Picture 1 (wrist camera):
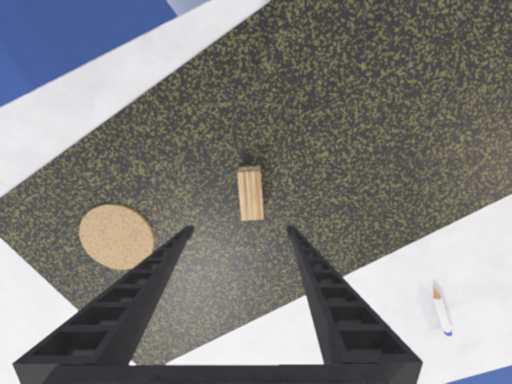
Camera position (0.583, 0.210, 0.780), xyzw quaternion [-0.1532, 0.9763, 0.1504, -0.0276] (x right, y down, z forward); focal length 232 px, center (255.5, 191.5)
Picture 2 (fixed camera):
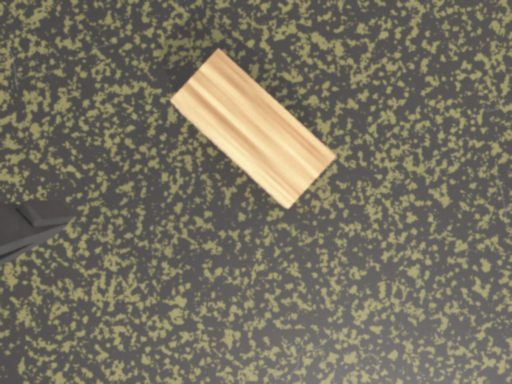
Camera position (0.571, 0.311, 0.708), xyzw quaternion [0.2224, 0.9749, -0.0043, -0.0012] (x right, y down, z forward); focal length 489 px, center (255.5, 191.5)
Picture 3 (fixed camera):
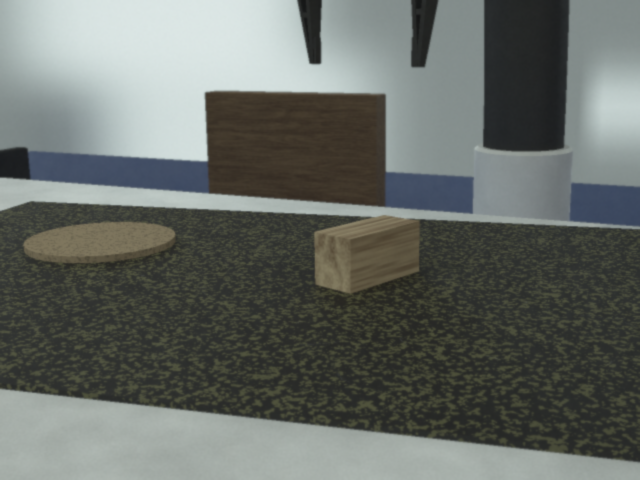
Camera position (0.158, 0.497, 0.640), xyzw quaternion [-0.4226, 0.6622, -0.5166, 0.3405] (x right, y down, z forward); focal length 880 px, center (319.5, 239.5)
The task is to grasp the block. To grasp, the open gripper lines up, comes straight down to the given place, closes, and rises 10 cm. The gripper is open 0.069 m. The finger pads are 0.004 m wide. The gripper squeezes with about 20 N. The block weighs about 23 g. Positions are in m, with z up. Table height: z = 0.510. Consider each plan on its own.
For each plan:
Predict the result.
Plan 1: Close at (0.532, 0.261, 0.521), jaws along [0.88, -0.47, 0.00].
The fingers miss it, and close on air.
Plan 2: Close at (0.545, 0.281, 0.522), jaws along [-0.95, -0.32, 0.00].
It's held firmly, and lifts cleanly.
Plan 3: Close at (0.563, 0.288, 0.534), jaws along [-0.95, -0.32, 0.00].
It's held firmly, and lifts cleanly.
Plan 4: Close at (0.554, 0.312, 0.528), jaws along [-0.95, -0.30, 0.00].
It's held firmly, and lifts cleanly.
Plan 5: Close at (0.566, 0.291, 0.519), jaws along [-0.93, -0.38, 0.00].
It's held firmly, and lifts cleanly.
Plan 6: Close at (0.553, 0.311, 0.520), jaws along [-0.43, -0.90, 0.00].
It slips out as the fingers close.
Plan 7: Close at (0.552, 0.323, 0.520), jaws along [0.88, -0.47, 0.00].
A finger catches its edge, and pushes it aside.
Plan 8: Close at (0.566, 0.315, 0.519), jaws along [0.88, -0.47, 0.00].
A finger catches its edge, and pushes it aside.
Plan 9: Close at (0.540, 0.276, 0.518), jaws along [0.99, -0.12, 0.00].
A finger hits the block on the way in.
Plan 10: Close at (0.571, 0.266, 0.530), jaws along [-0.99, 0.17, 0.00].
It slips out as the fingers close.
